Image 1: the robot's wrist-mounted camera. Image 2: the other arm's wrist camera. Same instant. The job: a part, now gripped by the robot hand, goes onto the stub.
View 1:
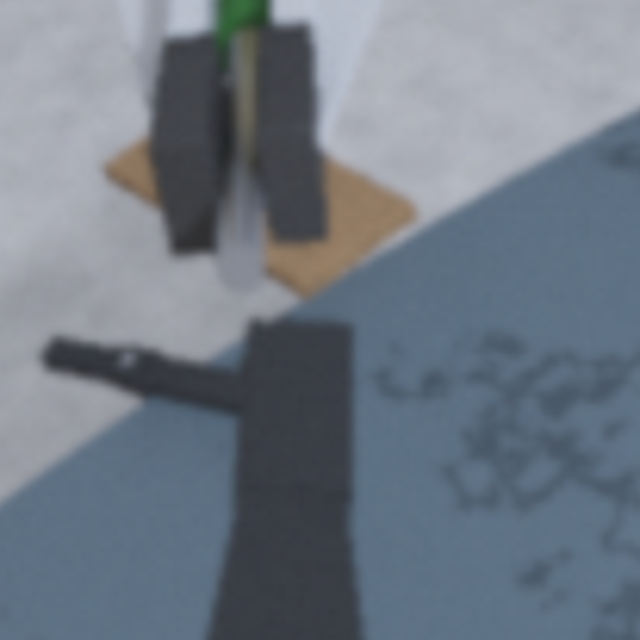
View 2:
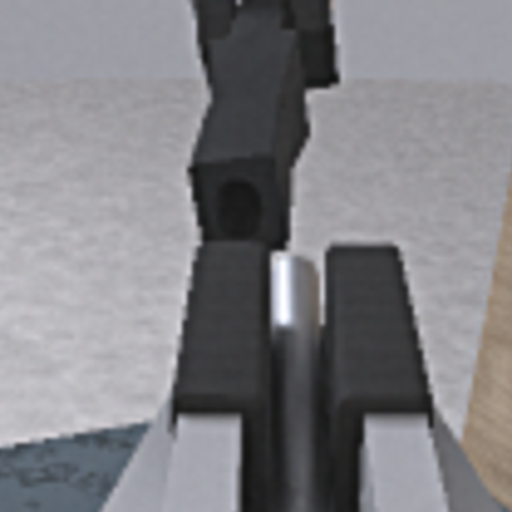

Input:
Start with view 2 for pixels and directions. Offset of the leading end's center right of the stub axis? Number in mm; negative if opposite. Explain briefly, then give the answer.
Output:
Leading end at (238, 209), stub at (295, 287)
Gap along the axis ≈ 17.1 mm
Pushed straight on, it lands at (232, 277)
Its miss has a component of 62.8 px left
Scale that way ≈ 10.83 px/mm
Offset = 62.8 / 10.83 = 5.8 mm
=> -5.8
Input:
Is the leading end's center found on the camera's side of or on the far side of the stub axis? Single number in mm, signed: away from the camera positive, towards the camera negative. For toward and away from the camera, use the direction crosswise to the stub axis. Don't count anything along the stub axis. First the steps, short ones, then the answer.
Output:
View 2: leading end at (238, 209), stub at (295, 287)
View 1: leading end at (298, 365), stub at (239, 269)
Let g be the gap along the axis, d the offset away from view 2's camera, and s the offset to the right in view 2
s ≈ -5.8 mm
In view 2 it looks 8.4 mm out along the axis: 0.43 g - 0.9 d - 0.06 s = 8.4
In view 1 it looks 8.6 mm out along the axis: 0.59 g + 0.79 d + 0.16 s = 8.6
Solving: g = 17.2 mm, d = -0.8 mm
=> -0.8
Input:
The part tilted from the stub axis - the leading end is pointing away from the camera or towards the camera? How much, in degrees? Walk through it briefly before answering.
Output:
Leading end at (238, 209)
50 mm back along its center line: (262, 77)
If it were straight, that would be at (250, 81)
The difference has a component of 4.9 px towards the camera
At about 6.63 px/mm, that's 4.9 / 6.63 = 0.7 mm
Its back end leans asin(0.7 / 50) = 1° that way, so its leading end points away from the camera
=> away, 1°
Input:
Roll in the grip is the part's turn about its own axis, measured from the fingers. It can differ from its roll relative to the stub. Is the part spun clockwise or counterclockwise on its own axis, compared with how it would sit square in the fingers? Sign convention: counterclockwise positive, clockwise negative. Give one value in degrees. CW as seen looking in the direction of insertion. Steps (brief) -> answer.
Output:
Across its leading end, its midline runs from (195, 214) to (282, 203)
Square in the fingers, that would run from (195, 214) to (282, 203)
So it's rolled about 0°
=> 0
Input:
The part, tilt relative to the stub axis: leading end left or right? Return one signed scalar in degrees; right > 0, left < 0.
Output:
-2
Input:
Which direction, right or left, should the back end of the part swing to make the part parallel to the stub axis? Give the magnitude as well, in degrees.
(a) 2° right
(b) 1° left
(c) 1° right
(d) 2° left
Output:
d
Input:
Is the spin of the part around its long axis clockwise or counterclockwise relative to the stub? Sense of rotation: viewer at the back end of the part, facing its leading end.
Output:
clockwise
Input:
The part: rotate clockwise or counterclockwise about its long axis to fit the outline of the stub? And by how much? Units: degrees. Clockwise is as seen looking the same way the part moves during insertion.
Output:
counterclockwise, 9°
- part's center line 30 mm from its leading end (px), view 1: (287, 615)
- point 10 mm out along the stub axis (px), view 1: (237, 331)
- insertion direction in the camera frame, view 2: [0.03, 0.49, -0.87]
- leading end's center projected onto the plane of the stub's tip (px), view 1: (298, 256)
